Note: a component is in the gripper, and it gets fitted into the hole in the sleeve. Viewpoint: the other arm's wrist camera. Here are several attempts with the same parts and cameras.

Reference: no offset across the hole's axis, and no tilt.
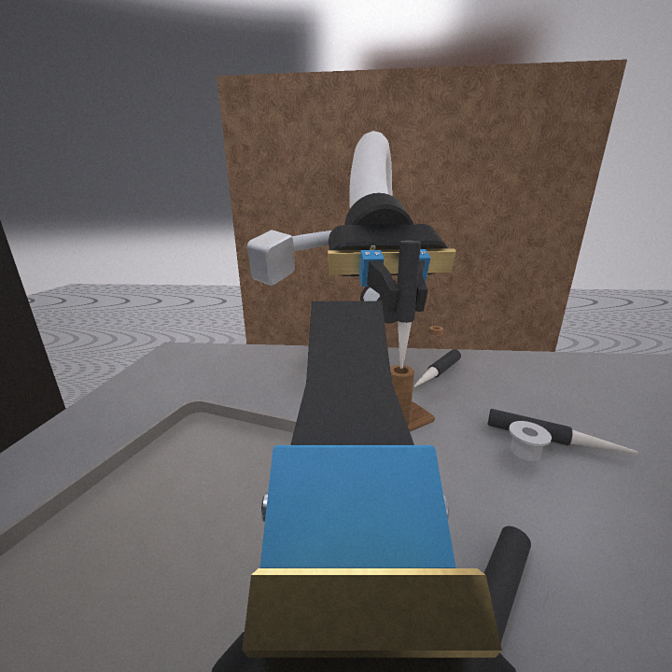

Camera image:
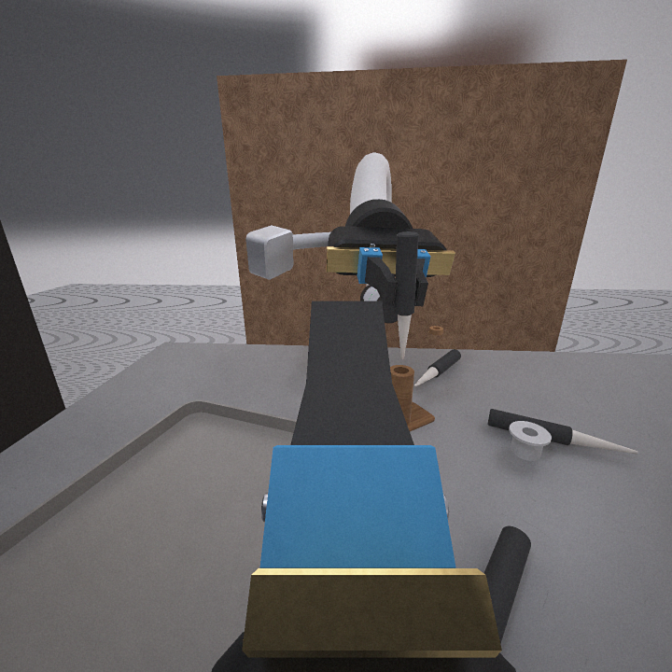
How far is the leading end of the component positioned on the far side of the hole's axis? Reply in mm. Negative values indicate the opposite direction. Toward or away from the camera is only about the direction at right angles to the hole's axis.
3.5
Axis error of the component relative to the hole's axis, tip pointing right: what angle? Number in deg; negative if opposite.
1
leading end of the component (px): (402, 358)
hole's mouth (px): (401, 370)

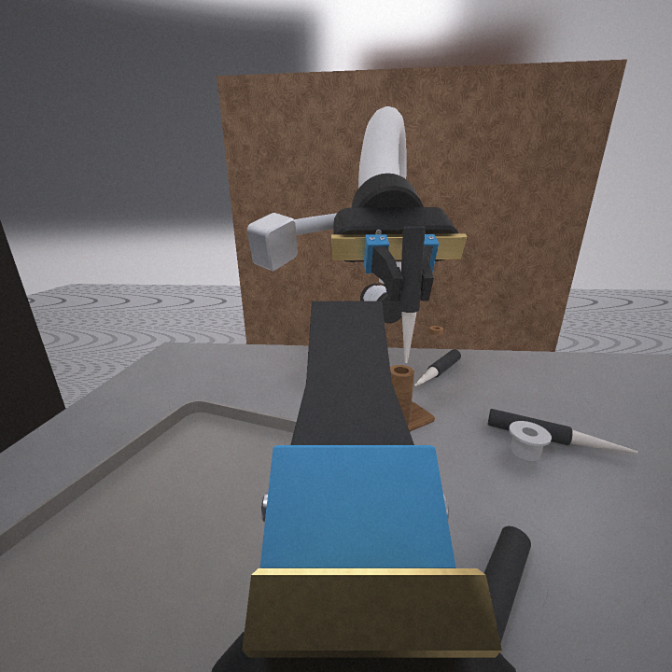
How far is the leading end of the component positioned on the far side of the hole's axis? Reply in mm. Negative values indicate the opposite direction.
-11.5
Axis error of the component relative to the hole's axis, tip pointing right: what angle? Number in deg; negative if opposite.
1
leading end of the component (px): (406, 362)
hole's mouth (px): (401, 370)

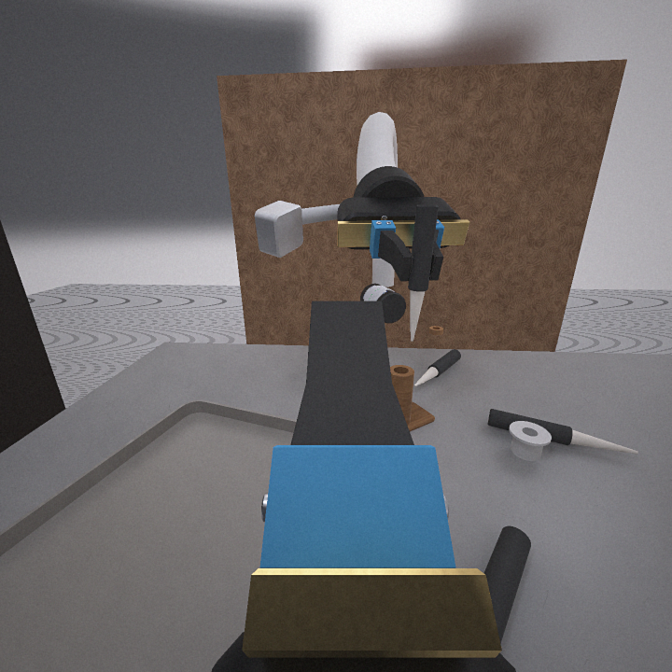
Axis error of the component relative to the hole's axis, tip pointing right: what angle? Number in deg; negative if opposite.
-2
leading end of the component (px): (411, 340)
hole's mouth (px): (401, 370)

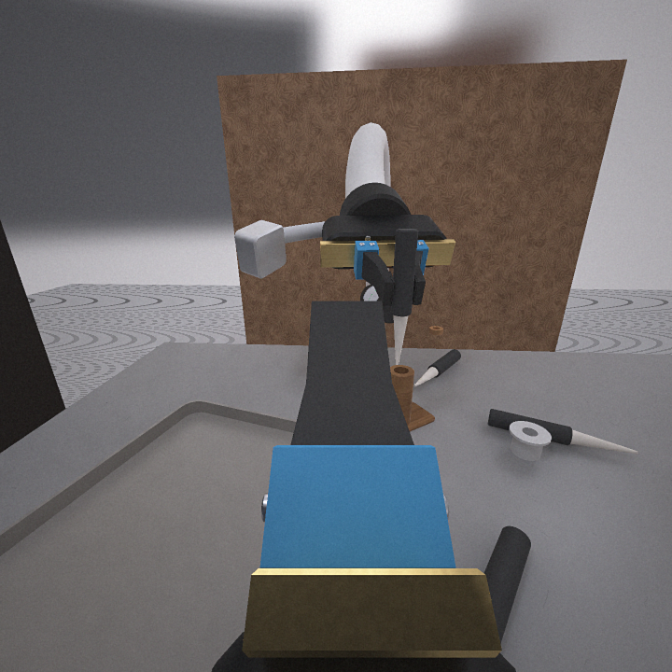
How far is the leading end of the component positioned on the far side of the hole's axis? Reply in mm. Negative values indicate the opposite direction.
-13.1
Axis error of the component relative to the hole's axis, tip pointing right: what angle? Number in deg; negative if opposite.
-1
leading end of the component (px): (397, 364)
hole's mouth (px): (401, 370)

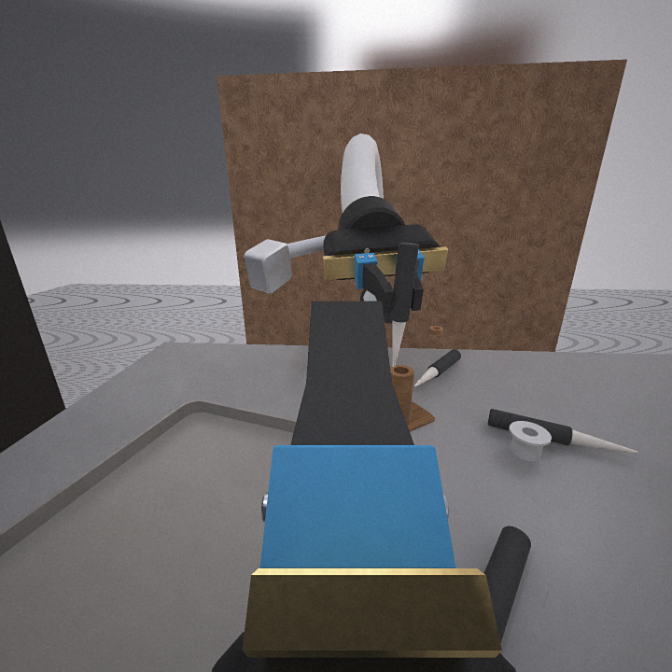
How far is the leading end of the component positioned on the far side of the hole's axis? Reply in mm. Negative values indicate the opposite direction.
5.6
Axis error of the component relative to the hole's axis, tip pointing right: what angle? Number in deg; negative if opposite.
-3
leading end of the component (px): (393, 366)
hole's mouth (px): (401, 370)

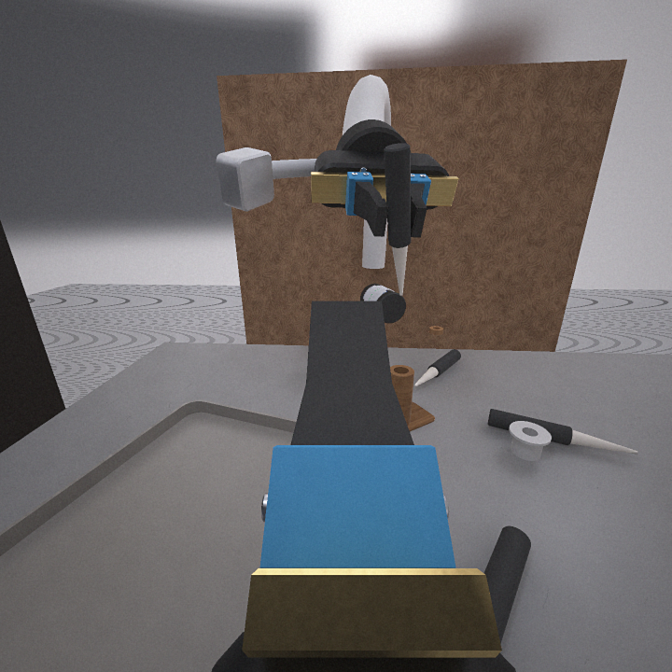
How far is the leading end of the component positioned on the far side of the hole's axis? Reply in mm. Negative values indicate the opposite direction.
-1.1
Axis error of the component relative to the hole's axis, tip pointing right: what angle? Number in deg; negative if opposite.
4
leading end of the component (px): (401, 294)
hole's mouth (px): (401, 370)

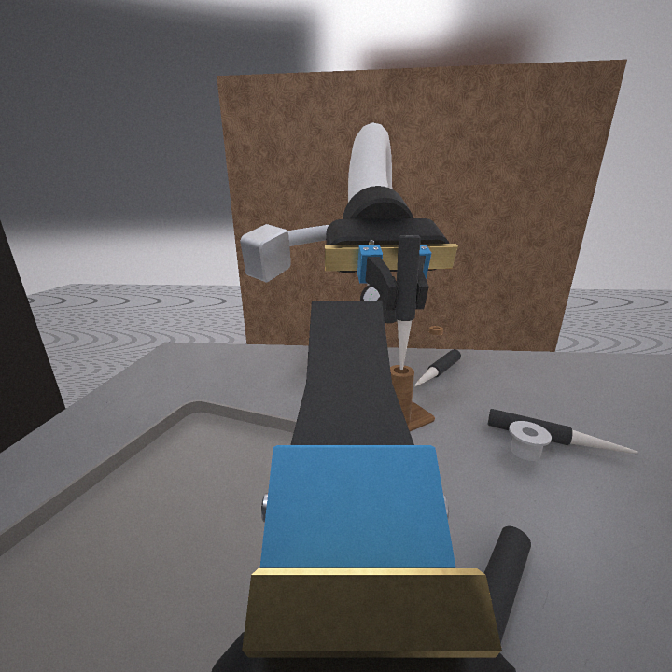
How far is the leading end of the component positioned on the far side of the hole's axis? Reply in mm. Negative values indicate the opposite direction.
-11.2
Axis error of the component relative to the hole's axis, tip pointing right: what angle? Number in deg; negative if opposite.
0
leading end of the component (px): (401, 369)
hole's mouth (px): (401, 370)
